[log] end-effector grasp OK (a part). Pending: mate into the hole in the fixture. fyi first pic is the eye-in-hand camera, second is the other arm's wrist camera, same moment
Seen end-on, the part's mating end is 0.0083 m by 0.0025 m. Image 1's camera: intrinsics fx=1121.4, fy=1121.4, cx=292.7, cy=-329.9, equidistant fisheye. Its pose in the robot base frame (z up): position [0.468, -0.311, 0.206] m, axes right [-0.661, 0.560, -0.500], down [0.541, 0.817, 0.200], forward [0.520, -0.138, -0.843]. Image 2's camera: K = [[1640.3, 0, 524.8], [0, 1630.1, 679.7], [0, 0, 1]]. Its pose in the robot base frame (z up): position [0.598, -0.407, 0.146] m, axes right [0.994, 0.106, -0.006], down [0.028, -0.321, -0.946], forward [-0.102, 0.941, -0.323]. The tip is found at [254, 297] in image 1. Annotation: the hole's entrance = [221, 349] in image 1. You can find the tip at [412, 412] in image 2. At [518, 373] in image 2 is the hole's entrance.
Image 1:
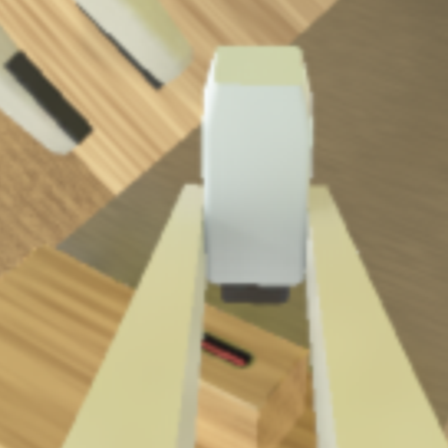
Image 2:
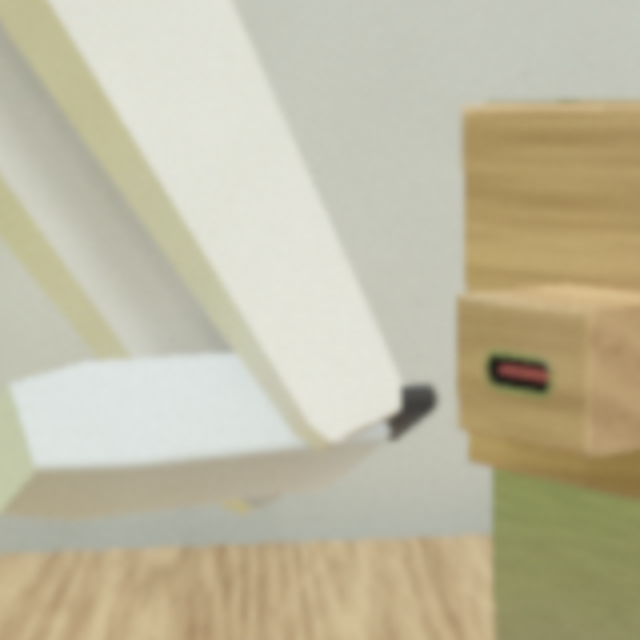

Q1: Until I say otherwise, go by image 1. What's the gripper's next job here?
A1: Tilt the part's rear end 2° to the far side, pivoting on its tip. Turn it 32° clockwise, as seen from its rear end. Move the part 3.9 mm left and 0.8 mm to the near side. Then push it straight in.
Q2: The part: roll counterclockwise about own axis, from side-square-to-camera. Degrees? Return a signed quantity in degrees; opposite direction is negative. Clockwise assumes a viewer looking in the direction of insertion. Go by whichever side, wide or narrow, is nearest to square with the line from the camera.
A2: 1
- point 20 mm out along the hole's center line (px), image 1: [222, 240]
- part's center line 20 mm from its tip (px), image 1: [256, 181]
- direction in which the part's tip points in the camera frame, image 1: [-0.03, 0.96, 0.29]
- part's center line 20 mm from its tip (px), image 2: [206, 431]
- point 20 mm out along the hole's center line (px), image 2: [327, 398]
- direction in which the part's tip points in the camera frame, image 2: [0.76, -0.18, 0.62]
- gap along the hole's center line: 9.4 mm
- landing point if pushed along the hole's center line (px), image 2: [497, 400]
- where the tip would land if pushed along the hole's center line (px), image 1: [252, 346]
